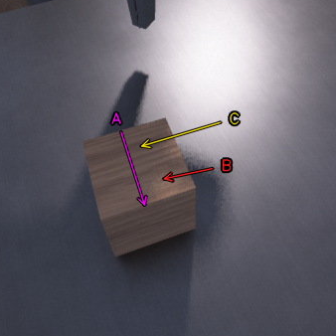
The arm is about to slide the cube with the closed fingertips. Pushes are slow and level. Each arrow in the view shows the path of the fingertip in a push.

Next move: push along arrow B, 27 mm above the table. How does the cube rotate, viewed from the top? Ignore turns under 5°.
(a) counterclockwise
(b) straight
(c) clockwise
b
